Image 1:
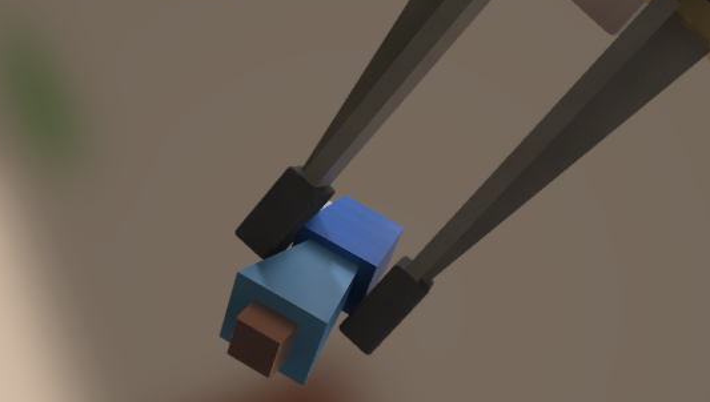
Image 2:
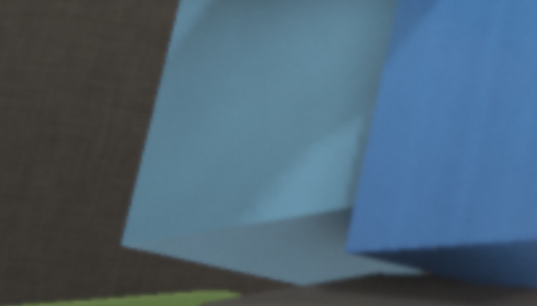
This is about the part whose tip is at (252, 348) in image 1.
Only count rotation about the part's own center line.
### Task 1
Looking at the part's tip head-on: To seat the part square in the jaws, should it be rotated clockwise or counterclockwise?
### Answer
clockwise
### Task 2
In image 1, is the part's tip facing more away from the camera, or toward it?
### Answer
toward
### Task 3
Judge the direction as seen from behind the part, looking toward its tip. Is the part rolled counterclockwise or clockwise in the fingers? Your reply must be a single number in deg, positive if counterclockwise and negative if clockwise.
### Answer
-15
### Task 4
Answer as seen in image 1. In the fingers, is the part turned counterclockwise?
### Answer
yes
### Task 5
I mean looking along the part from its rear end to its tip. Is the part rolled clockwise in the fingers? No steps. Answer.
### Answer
yes
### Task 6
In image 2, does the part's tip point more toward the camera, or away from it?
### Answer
away
